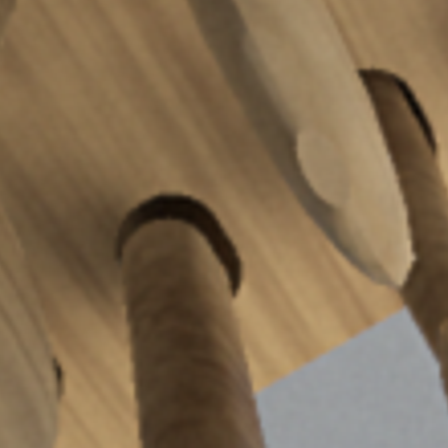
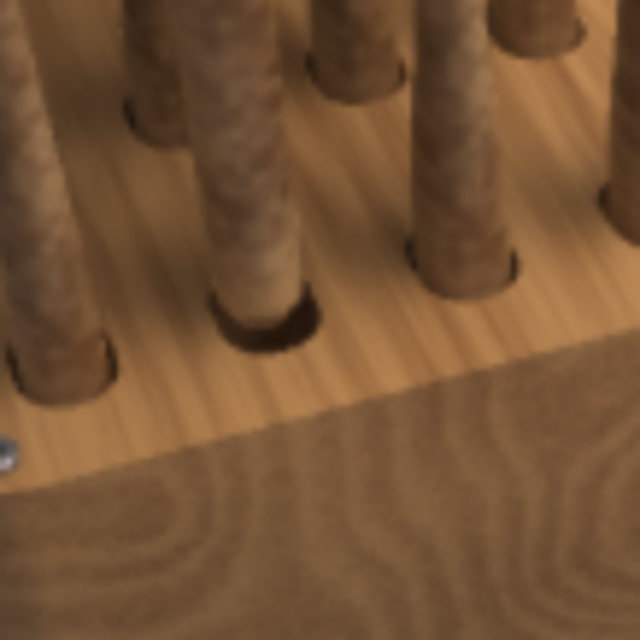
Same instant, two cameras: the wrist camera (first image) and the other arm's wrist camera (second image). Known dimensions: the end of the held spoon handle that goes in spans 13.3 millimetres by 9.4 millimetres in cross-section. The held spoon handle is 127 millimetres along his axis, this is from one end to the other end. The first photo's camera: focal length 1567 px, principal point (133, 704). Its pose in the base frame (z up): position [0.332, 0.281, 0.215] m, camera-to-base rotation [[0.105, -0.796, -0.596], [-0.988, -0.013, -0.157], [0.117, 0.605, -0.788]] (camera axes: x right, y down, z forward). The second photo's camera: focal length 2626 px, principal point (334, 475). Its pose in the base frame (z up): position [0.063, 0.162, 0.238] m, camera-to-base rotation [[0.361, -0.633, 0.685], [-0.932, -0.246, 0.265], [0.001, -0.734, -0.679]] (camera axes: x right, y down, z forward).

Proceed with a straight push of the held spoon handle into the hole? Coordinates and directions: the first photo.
Yes. It's lined up and straight, so slide it straight in.
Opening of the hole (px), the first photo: (179, 261)
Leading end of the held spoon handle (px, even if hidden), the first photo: (172, 261)
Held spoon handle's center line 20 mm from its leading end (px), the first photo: (187, 349)
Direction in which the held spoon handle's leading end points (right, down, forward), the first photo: [-0.05, -0.64, 0.76]
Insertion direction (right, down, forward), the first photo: [-0.05, -0.64, 0.77]
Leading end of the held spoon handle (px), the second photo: (258, 306)
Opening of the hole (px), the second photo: (264, 309)
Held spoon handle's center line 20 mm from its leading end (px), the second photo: (240, 162)
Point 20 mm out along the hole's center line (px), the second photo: (246, 164)
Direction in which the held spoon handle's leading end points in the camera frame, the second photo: [0.07, 0.71, 0.70]
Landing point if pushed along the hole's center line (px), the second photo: (258, 307)
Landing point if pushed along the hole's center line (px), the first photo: (172, 260)
